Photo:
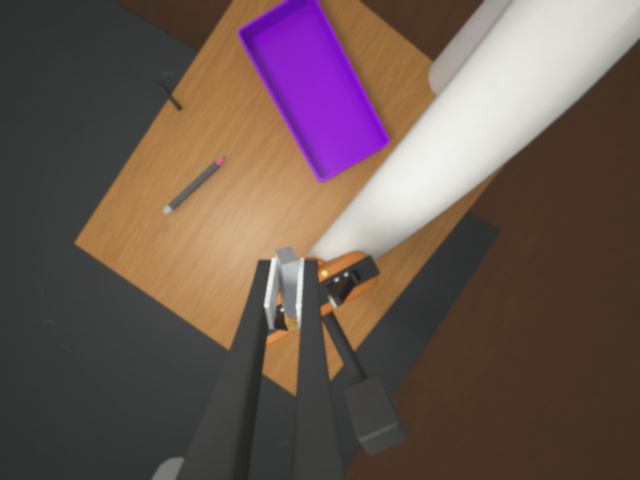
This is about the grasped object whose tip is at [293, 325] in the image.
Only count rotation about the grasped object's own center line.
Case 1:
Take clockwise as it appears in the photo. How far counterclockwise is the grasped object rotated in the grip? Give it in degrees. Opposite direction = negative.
+23
